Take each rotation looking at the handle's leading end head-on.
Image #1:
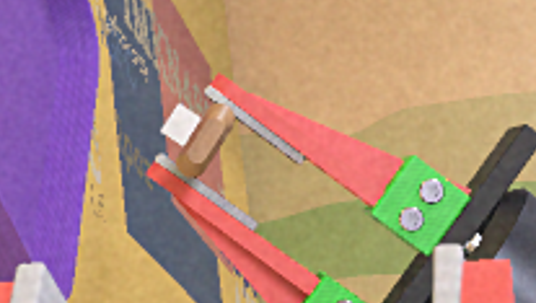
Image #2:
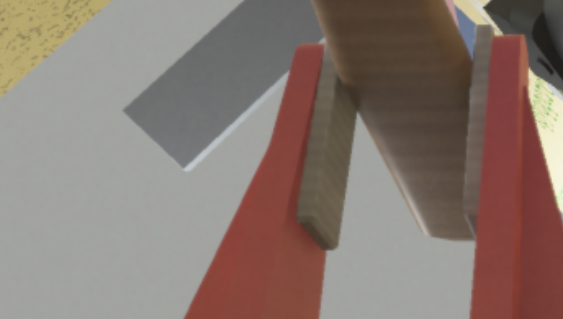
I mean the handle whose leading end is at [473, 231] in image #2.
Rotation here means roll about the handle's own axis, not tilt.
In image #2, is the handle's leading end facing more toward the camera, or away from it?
away
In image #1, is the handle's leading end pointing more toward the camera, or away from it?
toward
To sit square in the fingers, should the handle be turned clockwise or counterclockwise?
clockwise
